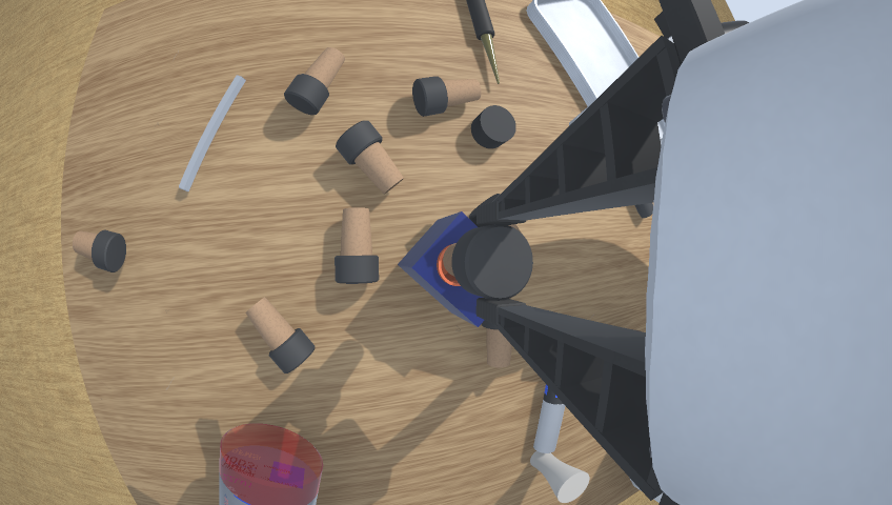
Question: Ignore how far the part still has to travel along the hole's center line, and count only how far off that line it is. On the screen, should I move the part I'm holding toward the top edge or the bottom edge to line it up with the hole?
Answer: bottom
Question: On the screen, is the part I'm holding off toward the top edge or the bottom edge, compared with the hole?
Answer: top
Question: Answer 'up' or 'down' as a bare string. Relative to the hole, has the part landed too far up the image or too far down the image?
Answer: up
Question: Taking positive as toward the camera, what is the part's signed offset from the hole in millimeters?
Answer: +5.9 mm
